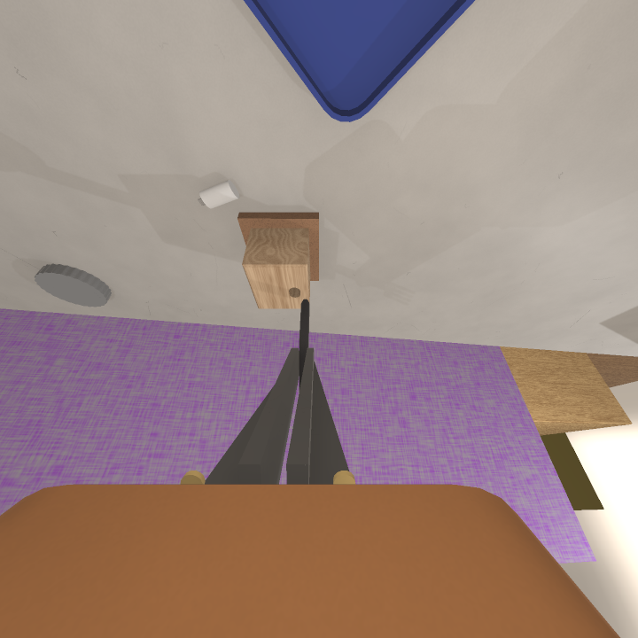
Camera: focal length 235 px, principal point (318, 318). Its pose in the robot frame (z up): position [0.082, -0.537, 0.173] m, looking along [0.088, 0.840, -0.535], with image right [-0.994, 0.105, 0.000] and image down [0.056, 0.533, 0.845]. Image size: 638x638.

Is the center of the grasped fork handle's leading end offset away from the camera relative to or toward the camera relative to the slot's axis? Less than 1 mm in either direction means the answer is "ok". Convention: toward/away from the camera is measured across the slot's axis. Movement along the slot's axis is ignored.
away

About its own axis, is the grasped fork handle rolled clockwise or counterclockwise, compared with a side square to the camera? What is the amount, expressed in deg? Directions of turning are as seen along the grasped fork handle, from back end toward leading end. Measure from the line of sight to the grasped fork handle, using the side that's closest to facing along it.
Can't tell exactly from this view: somewhere between 14 deg clockwise and 15 deg counterclockwise. A closer look or another angle would help.

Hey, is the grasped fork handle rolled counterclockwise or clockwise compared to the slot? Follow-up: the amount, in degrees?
Hard to tell from this view: somewhere between 22 deg clockwise and 7 deg counterclockwise. I'd look again from closer, or from another side.

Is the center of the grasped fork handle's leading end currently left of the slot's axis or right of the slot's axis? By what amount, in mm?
9 mm right

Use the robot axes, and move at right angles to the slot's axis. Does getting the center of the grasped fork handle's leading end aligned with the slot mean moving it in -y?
yes

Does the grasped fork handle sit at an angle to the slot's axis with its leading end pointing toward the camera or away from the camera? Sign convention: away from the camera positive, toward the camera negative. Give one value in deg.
0

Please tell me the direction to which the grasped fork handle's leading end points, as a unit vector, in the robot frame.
[0.00, 0.00, -1.00]

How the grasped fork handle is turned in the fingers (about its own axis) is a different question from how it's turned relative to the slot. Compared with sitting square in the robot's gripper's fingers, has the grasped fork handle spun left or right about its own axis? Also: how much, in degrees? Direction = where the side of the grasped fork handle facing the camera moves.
Can't tell exactly from this view: somewhere between 15 deg left and 14 deg right. I'd look again from closer, or from another side.

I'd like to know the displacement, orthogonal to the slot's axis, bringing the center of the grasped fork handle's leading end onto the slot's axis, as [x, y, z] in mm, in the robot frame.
[7.9, -7.9, 0.0]

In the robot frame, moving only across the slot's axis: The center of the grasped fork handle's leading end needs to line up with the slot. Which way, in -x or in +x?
+x

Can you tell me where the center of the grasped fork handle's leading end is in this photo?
(305, 301)

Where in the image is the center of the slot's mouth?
(294, 292)

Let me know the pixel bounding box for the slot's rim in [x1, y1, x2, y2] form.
[288, 287, 300, 297]

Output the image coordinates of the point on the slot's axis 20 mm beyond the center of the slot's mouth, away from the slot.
(293, 312)

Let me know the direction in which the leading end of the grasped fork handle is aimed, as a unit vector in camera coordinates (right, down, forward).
[0.00, -0.84, 0.53]

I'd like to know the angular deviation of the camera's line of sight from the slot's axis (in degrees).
51

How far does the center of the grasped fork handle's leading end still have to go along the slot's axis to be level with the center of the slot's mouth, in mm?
4 mm

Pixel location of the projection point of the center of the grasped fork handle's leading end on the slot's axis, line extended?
(294, 296)

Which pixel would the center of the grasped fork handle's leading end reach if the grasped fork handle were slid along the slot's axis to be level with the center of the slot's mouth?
(305, 297)
